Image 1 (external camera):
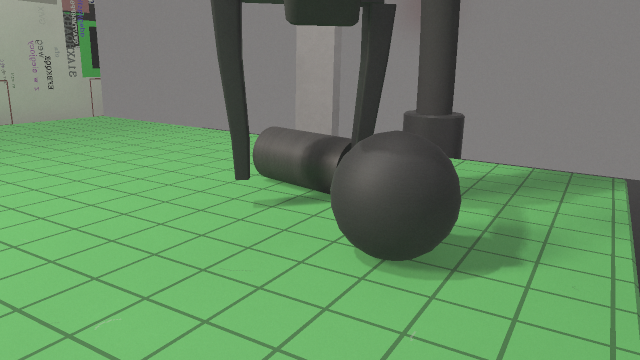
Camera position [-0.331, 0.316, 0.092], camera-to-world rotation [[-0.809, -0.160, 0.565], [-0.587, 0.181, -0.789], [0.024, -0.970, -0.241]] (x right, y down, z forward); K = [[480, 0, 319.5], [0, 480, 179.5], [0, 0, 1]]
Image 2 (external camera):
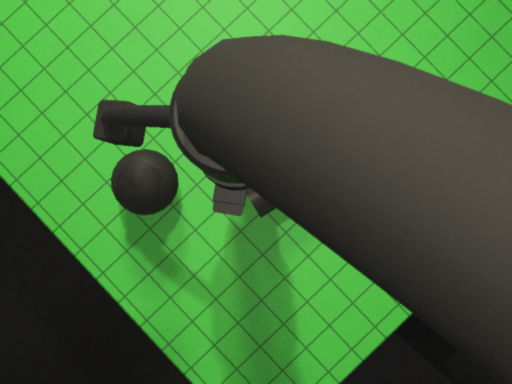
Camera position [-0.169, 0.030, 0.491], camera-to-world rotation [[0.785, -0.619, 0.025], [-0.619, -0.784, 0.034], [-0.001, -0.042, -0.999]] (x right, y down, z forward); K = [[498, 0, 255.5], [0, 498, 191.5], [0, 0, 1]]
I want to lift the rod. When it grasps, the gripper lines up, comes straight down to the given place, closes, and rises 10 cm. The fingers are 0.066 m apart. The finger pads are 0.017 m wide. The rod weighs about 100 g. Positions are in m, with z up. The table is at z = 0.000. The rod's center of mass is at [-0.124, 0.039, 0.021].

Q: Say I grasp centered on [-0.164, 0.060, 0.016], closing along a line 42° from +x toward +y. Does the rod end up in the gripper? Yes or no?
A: No
